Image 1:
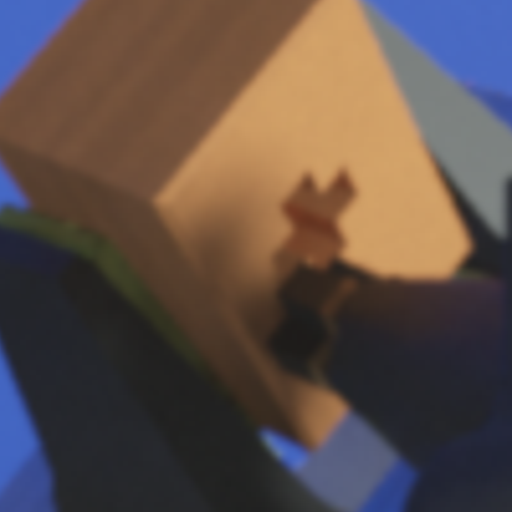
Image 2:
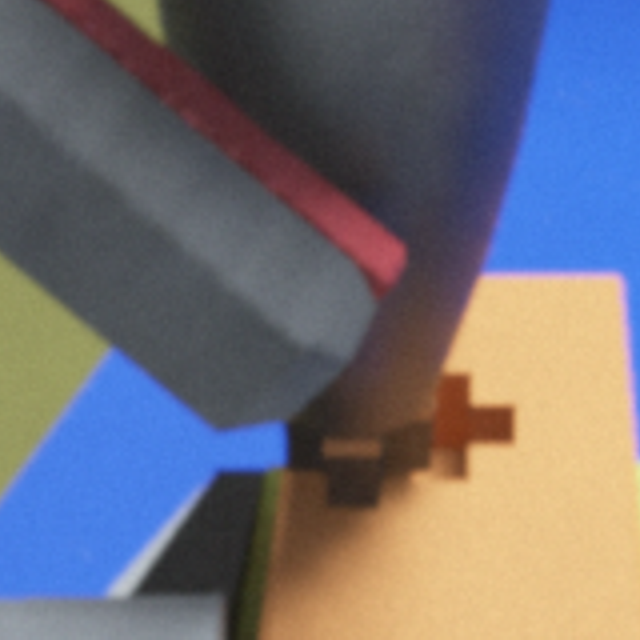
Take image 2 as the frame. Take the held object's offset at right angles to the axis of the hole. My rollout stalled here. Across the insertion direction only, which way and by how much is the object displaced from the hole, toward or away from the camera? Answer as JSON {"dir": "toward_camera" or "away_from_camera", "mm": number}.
{"dir": "toward_camera", "mm": 3}

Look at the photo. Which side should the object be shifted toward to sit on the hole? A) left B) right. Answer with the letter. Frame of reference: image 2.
B

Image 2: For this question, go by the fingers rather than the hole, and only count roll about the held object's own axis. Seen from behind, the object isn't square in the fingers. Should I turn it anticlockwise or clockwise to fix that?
clockwise
